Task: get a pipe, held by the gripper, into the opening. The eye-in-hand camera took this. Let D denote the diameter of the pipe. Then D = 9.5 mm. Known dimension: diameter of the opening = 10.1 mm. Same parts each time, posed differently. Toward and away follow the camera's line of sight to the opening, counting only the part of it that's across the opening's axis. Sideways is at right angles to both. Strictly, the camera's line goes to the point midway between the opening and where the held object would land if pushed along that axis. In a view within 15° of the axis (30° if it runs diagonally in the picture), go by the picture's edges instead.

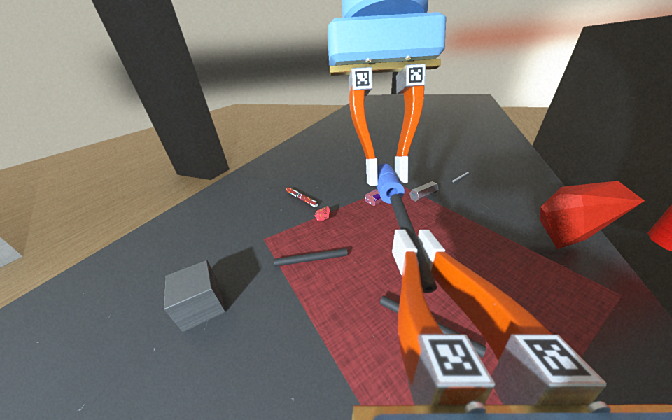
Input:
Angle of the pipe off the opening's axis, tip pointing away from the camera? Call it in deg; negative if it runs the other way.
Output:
-2
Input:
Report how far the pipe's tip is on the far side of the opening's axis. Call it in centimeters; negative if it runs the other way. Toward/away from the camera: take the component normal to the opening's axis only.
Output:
-0.1
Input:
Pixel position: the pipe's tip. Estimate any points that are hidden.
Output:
(395, 198)
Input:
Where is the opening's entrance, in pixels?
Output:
(392, 193)
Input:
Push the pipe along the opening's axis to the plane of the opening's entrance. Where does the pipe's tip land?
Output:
(392, 191)

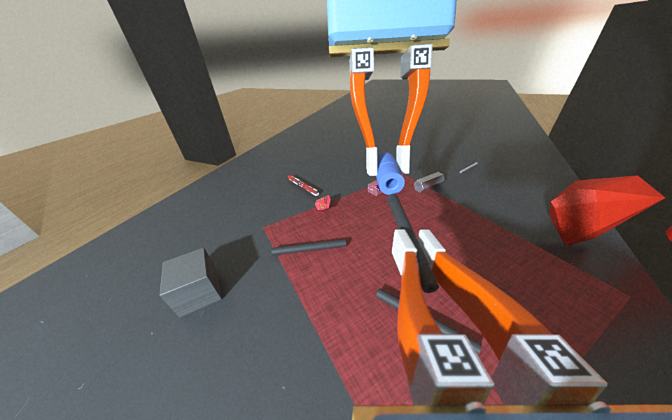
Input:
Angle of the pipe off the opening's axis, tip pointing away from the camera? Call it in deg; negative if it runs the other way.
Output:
-1
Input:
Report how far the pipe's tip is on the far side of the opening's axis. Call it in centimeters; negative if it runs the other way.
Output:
+0.9
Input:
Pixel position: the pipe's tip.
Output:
(392, 198)
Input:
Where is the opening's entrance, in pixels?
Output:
(391, 184)
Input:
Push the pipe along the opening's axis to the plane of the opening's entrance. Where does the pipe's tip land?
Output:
(390, 193)

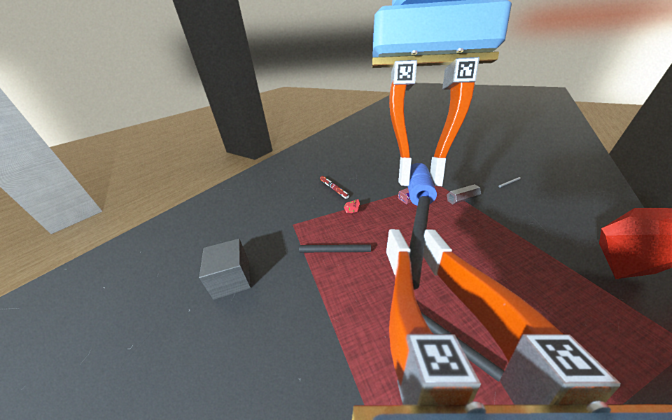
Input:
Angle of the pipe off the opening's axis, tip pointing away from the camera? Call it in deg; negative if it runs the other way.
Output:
+6
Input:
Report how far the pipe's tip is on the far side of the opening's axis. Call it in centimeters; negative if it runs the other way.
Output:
+0.2
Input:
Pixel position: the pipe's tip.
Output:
(424, 200)
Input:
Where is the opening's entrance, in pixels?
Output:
(423, 196)
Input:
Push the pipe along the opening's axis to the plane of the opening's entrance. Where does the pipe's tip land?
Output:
(423, 197)

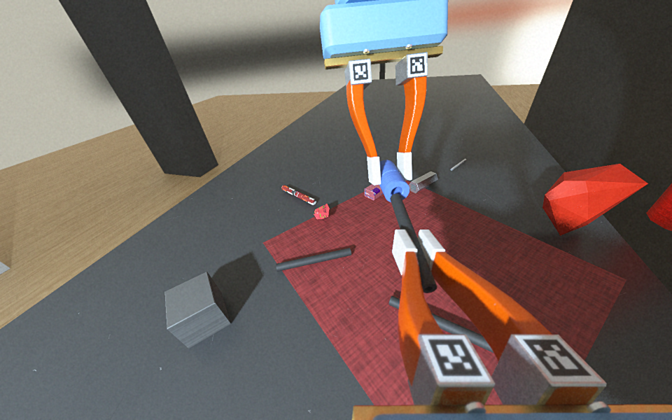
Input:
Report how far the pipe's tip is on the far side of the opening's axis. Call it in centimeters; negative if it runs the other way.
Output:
+0.2
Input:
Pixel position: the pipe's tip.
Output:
(395, 198)
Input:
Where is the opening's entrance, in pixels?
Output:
(397, 192)
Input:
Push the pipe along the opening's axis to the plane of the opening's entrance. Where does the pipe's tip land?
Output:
(394, 195)

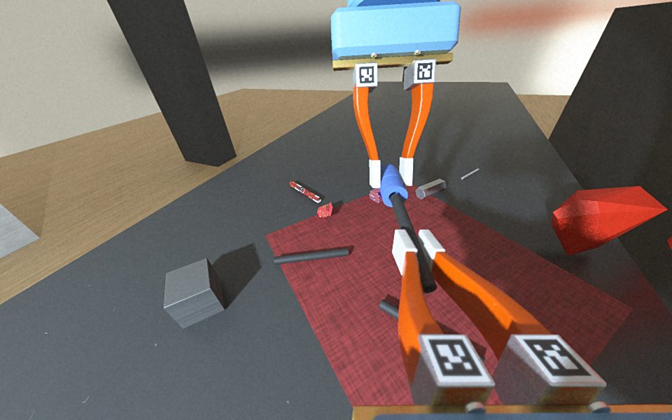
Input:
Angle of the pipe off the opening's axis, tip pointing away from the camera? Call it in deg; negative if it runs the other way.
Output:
0
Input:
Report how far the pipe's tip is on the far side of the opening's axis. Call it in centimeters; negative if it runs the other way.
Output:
0.0
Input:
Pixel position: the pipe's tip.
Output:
(395, 198)
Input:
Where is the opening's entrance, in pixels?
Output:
(395, 197)
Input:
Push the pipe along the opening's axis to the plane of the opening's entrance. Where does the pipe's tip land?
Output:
(395, 197)
